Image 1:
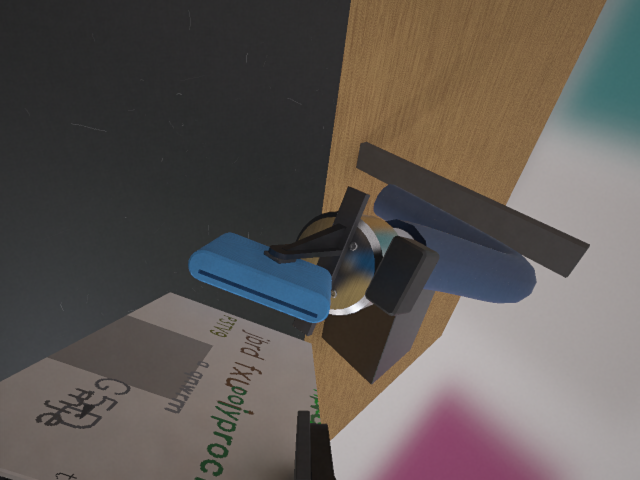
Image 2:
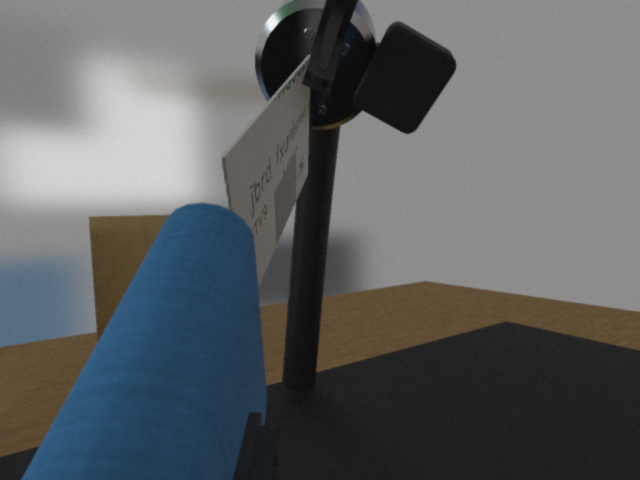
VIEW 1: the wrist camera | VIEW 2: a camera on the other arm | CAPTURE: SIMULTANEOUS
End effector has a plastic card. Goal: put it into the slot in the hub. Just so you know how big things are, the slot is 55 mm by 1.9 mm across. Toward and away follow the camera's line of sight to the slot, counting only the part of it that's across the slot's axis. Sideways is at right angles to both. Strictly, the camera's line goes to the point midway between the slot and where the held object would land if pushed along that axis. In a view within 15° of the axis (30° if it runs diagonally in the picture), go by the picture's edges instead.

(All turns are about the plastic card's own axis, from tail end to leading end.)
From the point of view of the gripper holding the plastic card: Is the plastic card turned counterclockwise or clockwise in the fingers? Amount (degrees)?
Clockwise, 18.1 degrees
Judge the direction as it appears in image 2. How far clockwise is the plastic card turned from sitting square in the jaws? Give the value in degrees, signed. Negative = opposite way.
-18.1
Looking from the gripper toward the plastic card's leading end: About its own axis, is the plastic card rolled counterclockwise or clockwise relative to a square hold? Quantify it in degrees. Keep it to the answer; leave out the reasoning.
Clockwise, 18.1 degrees
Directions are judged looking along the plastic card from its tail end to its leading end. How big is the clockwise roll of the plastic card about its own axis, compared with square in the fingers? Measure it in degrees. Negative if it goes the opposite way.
18.1
